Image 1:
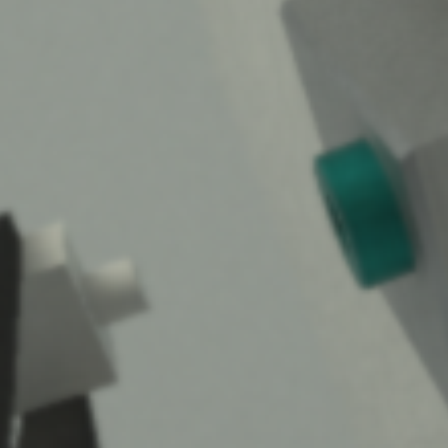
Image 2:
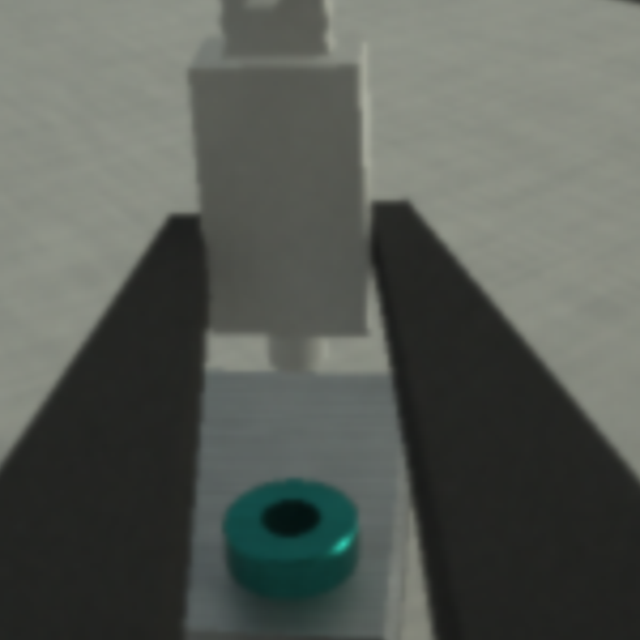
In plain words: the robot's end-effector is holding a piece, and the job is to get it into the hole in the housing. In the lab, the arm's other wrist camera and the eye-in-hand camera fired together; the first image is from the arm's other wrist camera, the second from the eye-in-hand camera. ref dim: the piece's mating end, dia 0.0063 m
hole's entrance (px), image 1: (337,224)
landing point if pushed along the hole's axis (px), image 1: (333,212)
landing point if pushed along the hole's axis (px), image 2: (303,516)
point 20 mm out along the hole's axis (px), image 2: (283,379)
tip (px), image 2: (296,358)
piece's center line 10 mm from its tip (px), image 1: (56,313)
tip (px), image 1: (140,283)
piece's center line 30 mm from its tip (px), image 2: (282,99)
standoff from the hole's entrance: 22.6 mm
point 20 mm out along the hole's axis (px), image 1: (167,287)
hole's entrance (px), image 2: (290,517)
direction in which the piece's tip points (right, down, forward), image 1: [0.94, -0.35, -0.04]
